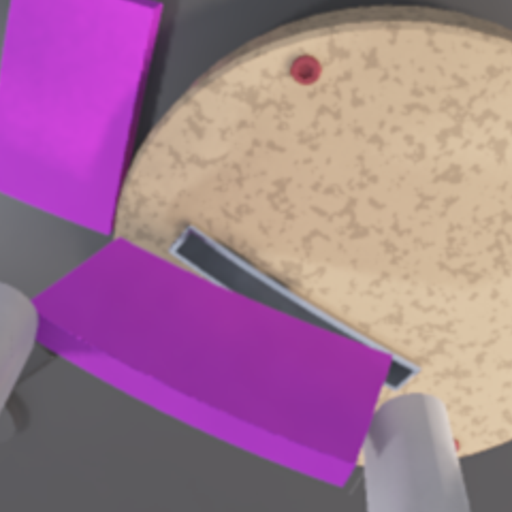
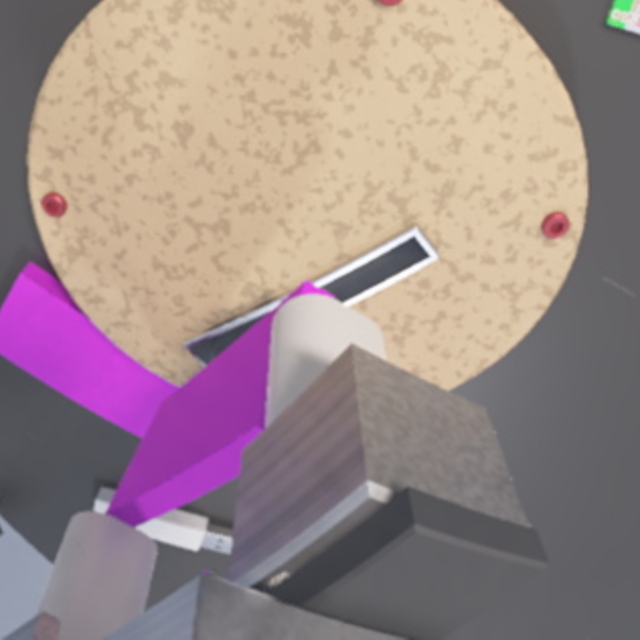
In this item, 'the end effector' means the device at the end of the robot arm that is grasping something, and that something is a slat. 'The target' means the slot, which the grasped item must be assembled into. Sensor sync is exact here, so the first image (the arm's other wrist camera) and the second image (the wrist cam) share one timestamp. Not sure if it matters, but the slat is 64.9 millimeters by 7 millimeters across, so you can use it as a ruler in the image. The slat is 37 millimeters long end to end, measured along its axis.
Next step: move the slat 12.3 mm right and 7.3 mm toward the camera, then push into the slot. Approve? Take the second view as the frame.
No. Tilt the slat's back end 5° right and 8° toward the camera, pivoting on its leading end. Roll it 19° clockwise, as seen from its back end. Then make that move, and guide it straight in.
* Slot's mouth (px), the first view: (296, 317)
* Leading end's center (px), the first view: (246, 310)
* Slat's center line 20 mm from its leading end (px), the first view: (211, 356)
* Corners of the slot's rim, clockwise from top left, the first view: (191, 232), (415, 371), (395, 388), (174, 251)
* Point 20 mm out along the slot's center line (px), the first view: (284, 367)
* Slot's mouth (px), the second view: (303, 308)
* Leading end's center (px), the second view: (237, 358)
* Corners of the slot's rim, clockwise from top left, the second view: (188, 347), (414, 234), (432, 256), (207, 366)
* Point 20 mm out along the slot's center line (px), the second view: (294, 363)
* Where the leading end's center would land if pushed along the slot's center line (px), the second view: (247, 320)
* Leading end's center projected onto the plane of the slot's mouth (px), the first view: (257, 277)
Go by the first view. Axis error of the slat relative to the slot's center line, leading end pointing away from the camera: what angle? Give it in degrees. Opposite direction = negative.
2
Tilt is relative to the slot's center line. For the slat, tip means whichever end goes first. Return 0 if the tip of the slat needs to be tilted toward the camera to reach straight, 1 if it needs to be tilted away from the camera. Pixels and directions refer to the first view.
0
